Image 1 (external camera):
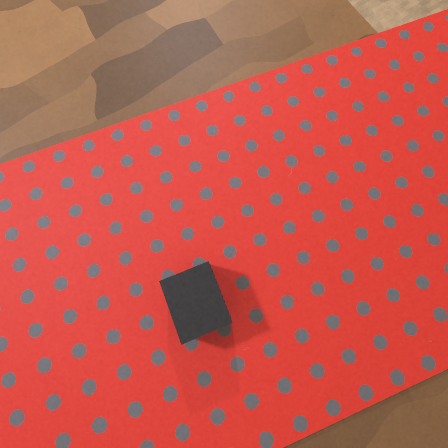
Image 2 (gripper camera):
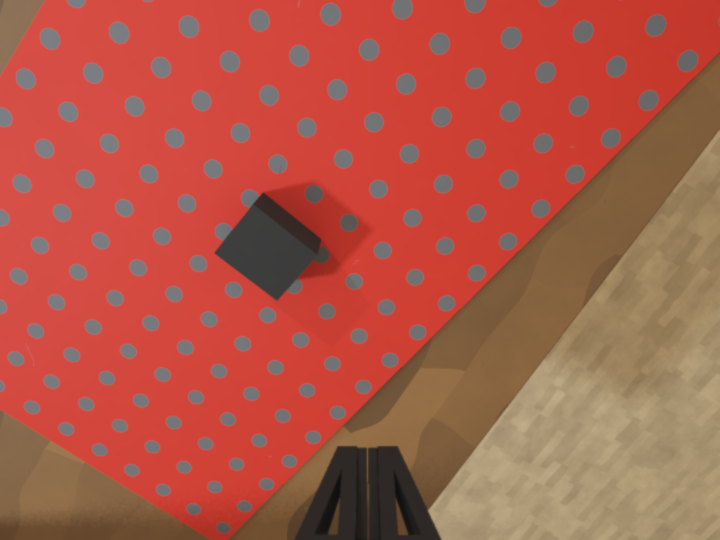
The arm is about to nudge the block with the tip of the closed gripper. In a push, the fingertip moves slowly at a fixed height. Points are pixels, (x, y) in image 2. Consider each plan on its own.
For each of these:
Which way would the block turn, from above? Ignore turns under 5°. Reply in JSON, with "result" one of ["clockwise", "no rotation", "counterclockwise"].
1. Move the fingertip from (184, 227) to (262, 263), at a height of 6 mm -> {"result": "counterclockwise"}
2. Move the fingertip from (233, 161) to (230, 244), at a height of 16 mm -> {"result": "counterclockwise"}
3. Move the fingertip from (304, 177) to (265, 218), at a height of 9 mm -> {"result": "counterclockwise"}
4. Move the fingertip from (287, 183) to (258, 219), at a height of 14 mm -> {"result": "counterclockwise"}
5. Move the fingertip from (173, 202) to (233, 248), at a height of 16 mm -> {"result": "counterclockwise"}
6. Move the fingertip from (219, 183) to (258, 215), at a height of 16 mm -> {"result": "clockwise"}
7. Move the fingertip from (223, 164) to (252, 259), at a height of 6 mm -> {"result": "counterclockwise"}
